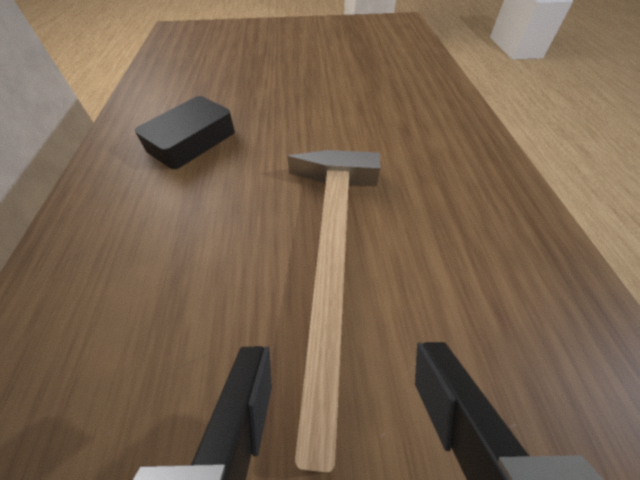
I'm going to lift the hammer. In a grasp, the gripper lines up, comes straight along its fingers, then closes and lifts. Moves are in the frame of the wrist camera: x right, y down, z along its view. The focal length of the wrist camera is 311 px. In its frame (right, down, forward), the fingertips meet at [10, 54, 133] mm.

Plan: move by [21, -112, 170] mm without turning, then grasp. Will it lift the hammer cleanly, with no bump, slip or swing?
Yes

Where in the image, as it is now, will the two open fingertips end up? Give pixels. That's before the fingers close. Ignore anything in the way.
[320, 180] and [383, 179]

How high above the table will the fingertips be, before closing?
15 mm
